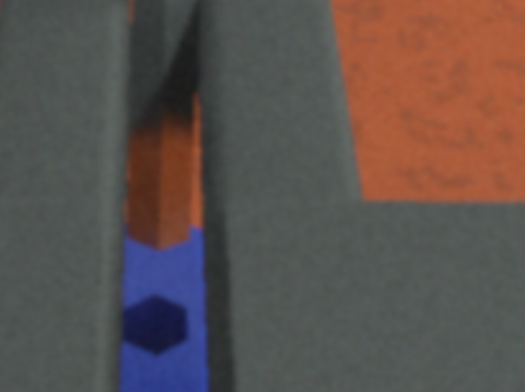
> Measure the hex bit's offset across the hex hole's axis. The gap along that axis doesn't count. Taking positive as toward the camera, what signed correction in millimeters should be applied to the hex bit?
+2.5 mm
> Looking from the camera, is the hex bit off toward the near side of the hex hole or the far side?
Far side
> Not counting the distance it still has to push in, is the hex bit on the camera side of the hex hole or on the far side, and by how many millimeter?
On the far side, 2.5 mm.
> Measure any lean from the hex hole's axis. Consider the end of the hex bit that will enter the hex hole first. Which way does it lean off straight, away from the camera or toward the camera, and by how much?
Toward the camera, 9.4°
